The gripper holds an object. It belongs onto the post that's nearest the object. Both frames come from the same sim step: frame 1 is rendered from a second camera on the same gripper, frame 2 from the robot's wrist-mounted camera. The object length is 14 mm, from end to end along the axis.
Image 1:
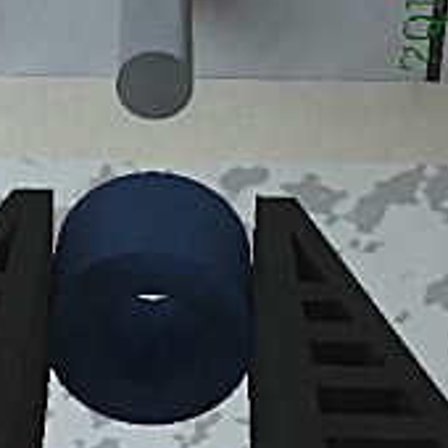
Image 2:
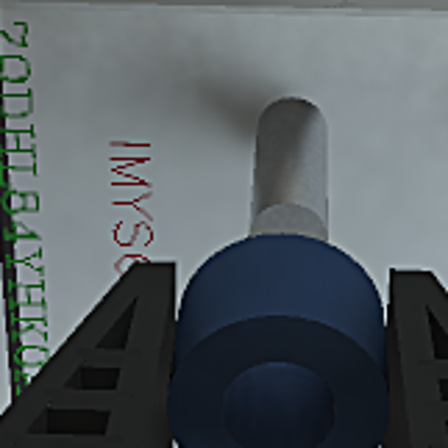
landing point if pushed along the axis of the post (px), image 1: (156, 122)
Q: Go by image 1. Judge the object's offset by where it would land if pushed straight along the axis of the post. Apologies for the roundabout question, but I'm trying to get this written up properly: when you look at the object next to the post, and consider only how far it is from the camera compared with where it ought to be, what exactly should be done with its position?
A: Move it closer to the camera
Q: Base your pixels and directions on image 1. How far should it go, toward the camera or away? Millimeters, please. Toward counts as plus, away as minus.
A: +4.2 mm
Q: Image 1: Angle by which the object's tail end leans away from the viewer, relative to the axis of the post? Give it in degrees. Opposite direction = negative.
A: -2
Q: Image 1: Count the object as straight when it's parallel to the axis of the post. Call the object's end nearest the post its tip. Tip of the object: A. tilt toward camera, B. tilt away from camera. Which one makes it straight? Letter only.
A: A
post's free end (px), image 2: (287, 239)
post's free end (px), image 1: (154, 85)
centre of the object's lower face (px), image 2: (281, 322)
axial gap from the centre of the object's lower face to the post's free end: 25.3 mm
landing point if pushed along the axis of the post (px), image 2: (286, 201)
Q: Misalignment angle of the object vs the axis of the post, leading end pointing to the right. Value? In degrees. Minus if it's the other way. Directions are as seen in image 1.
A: 0
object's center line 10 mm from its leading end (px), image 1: (151, 315)
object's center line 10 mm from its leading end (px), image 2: (279, 384)
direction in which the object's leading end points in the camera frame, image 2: [-0.01, -0.54, 0.84]
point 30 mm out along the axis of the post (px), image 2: (282, 391)
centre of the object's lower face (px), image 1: (153, 256)
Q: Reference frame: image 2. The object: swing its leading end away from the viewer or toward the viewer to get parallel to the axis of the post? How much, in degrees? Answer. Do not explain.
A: away, 2 degrees
